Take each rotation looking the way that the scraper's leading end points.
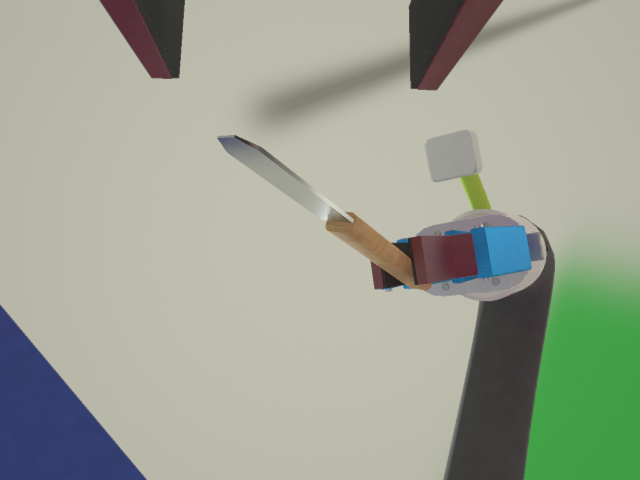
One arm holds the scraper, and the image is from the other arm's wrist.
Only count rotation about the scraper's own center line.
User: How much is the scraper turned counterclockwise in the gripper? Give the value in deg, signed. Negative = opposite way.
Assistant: 16
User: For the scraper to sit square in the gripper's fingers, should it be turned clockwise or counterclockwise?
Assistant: clockwise
